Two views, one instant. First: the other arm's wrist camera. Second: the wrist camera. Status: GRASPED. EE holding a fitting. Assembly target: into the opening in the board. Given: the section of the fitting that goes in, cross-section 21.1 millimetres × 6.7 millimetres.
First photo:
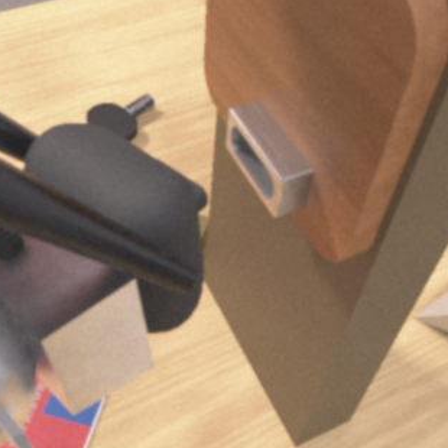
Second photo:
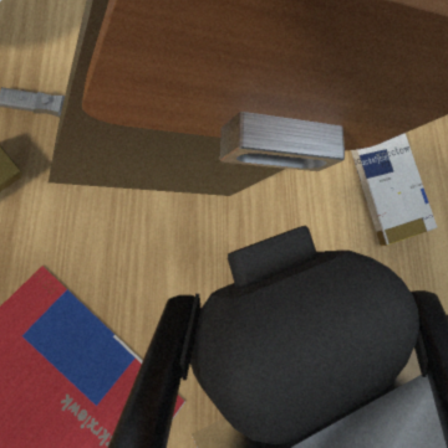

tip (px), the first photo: [180, 181]
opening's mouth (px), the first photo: [251, 162]
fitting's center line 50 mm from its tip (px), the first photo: [17, 297]
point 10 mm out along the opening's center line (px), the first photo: [217, 173]
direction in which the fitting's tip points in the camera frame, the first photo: [0.70, -0.52, 0.48]
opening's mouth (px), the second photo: [282, 161]
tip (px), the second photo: [267, 239]
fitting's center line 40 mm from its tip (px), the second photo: [323, 416]
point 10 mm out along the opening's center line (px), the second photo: [282, 200]
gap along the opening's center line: 18.9 mm
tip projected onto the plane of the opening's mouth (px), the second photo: [268, 162]
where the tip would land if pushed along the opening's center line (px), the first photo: [245, 161]
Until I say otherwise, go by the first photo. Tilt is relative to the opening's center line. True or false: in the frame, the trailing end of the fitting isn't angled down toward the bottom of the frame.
False
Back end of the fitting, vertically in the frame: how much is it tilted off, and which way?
16.0°, down
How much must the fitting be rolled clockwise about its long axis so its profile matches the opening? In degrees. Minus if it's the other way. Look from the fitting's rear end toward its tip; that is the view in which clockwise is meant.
7.9
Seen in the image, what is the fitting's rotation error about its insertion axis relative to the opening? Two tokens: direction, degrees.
anticlockwise 7.9
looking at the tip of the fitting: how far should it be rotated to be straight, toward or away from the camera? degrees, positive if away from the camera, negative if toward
-12.8°
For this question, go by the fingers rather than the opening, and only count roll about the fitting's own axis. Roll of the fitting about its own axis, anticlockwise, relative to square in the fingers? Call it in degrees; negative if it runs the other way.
-20.9
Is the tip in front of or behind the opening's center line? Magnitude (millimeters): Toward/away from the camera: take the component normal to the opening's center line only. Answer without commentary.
behind, 3.7 mm
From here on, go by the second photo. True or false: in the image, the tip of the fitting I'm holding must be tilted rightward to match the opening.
True
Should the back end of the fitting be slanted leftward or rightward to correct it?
It should be slanted leftward.
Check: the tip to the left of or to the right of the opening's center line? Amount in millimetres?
left, 3.7 mm
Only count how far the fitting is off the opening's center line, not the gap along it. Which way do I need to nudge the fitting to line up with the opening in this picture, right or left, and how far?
Right, 3.7 mm
